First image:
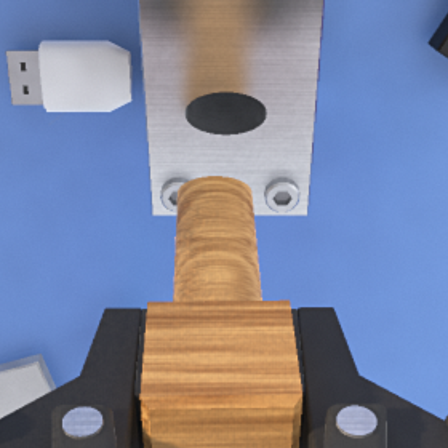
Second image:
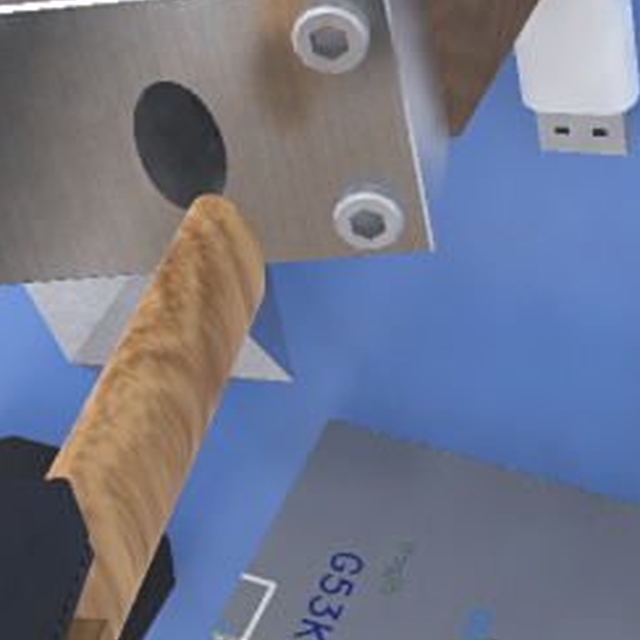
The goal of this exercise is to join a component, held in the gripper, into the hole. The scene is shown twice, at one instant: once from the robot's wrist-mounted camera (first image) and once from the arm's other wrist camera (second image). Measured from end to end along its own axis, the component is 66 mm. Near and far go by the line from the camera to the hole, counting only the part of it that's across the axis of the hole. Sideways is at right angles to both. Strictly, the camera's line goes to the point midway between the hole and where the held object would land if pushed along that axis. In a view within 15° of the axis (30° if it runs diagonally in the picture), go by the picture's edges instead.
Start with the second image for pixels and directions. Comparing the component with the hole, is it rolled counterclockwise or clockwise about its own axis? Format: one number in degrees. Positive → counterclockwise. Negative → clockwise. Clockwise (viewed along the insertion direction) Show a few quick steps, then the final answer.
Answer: Across its tip, its midline runs from [199, 252] to [256, 251]
Matched to the hole, that would run from [199, 252] to [256, 251]
So it's rolled about 0°
Final answer: 0
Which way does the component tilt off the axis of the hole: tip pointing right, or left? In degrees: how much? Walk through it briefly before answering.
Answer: Tip at [227, 251]
30 mm back along its center line: [104, 510]
If it were straight, that would be at [144, 514]
The difference has a component of 38.9 px left
At about 14.55 px/mm, that's 38.9 / 14.55 = 2.7 mm
Its back end leans asin(2.7 / 30) = 5° that way, so its tip points right
Final answer: right, 5°
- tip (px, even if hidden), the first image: [214, 191]
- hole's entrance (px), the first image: [225, 113]
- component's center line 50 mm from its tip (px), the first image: [219, 372]
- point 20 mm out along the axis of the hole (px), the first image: [226, 174]
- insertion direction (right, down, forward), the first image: [-0.02, -0.69, 0.72]
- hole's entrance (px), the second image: [180, 147]
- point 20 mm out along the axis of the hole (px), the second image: [128, 279]
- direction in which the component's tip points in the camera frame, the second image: [0.14, -0.51, 0.85]
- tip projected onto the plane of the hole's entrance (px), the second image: [257, 159]
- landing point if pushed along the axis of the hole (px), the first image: [214, 148]
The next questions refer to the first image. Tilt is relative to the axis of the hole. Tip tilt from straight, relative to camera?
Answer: 5° away from the camera.
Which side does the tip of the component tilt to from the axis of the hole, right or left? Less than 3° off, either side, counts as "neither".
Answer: neither
